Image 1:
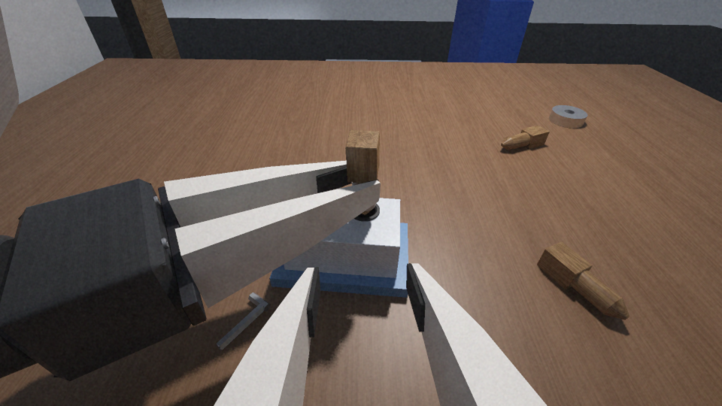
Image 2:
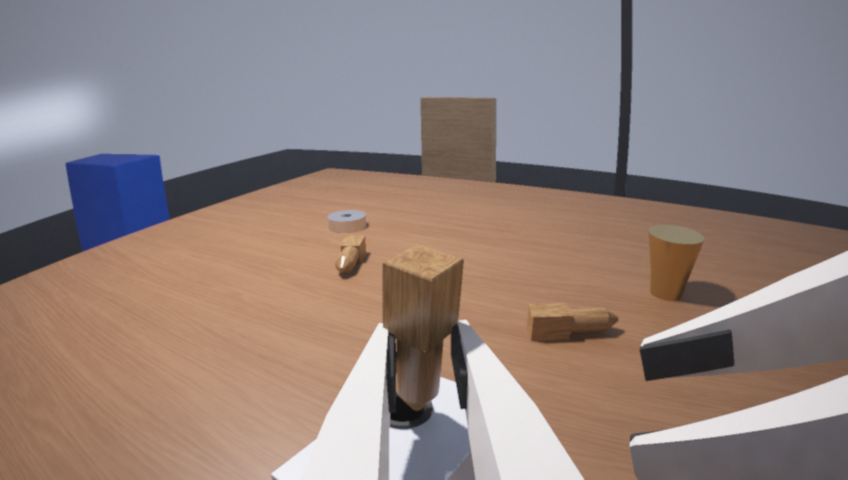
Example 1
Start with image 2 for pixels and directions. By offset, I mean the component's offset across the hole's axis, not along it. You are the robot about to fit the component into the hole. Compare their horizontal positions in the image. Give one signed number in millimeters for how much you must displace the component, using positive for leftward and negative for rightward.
+5.0 mm

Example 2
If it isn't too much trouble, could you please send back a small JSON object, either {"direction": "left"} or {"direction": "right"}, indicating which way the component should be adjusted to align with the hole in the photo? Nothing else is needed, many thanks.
{"direction": "left"}

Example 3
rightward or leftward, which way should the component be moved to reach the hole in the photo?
leftward

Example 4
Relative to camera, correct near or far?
Far

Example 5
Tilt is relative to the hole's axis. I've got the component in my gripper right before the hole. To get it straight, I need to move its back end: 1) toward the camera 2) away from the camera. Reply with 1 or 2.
2

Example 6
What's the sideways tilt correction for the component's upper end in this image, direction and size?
Left, 3°

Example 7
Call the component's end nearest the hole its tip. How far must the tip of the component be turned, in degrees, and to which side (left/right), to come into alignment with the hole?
3 degrees, right
